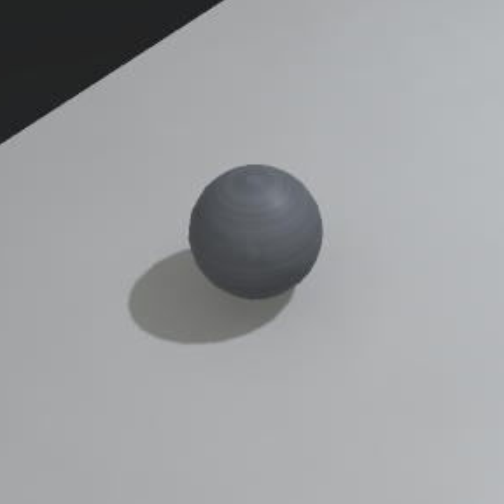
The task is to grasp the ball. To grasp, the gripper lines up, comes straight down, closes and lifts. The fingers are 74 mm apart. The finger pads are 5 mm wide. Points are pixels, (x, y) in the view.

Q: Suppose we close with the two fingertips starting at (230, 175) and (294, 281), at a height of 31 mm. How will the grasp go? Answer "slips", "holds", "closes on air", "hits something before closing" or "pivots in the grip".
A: holds
